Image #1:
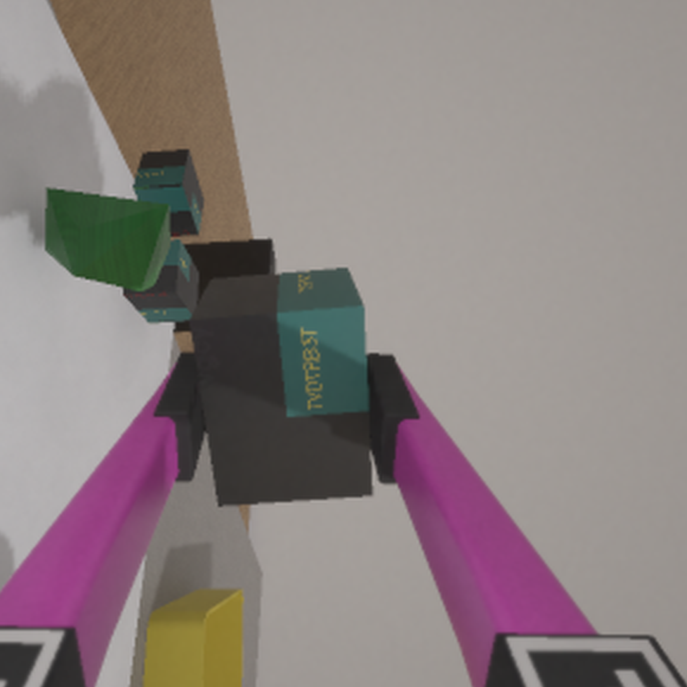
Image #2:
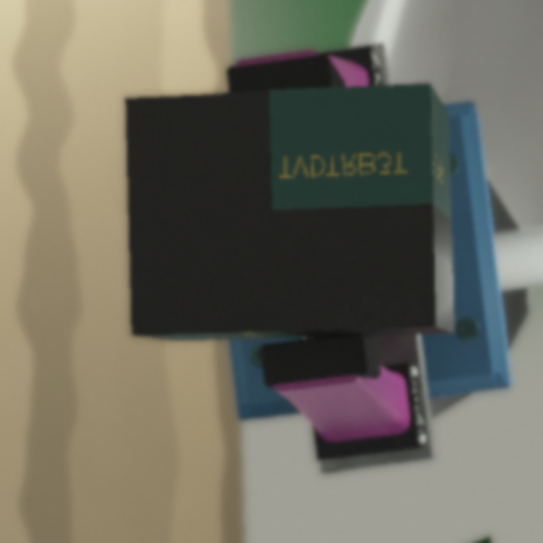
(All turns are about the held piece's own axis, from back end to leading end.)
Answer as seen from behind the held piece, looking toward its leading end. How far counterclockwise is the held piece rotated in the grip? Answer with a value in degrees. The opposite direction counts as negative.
6
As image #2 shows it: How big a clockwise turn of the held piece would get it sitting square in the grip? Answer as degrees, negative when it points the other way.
-6
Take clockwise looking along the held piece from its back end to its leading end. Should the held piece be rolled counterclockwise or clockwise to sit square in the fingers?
Clockwise
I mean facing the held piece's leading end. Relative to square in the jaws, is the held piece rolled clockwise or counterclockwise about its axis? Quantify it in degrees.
6 degrees clockwise
